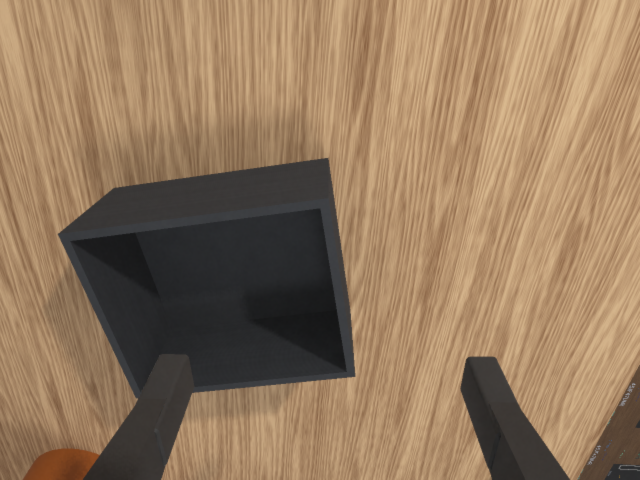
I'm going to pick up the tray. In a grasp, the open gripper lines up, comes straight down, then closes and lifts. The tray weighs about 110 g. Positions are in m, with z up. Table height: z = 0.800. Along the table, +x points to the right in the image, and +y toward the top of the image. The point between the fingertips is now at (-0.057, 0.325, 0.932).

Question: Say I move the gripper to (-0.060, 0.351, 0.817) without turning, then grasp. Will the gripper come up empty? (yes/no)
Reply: yes

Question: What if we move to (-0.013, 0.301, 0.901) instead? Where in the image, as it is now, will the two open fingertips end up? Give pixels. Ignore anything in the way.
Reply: (343, 359) and (550, 361)

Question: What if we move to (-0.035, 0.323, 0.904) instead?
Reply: (281, 316) and (505, 317)
